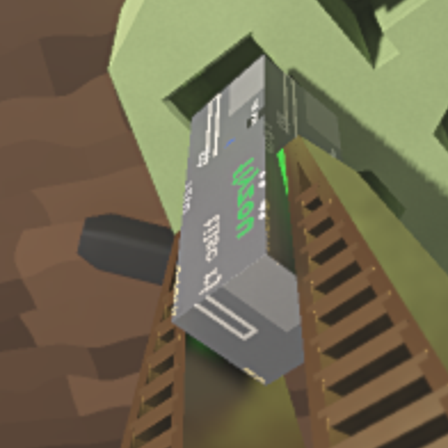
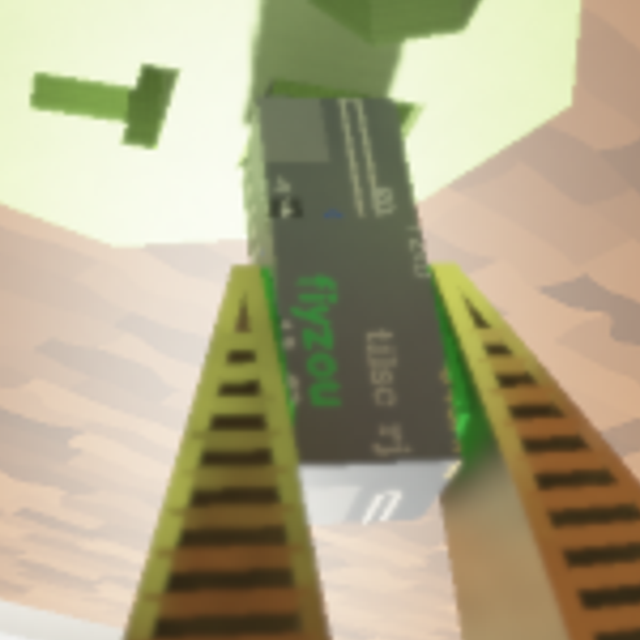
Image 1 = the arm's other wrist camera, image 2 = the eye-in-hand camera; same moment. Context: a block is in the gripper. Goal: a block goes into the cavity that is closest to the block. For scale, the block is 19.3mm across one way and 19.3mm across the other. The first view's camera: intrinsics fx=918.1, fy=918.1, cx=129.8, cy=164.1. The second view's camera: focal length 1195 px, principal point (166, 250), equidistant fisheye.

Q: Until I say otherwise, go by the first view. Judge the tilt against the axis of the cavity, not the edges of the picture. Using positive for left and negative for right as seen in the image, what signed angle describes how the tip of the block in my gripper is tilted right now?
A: -3°
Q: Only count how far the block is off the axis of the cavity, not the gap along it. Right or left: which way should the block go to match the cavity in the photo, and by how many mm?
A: Left, 3.8 mm
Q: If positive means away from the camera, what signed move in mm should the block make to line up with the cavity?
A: -1.0 mm
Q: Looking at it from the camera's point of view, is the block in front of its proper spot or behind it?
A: behind
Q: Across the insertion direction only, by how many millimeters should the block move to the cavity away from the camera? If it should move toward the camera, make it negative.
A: -1.0 mm
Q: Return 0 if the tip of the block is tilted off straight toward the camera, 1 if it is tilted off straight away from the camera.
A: 0
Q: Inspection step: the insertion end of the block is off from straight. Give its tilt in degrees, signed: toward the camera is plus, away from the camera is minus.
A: 6°
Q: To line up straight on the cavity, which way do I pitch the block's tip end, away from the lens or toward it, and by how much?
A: Away from the lens, 6°
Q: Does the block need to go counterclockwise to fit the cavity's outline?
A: No
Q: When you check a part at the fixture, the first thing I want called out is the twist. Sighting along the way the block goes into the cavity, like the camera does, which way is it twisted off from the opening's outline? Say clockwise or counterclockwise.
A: counterclockwise
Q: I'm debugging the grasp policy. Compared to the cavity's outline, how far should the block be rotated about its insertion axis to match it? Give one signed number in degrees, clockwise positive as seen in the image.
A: 7°
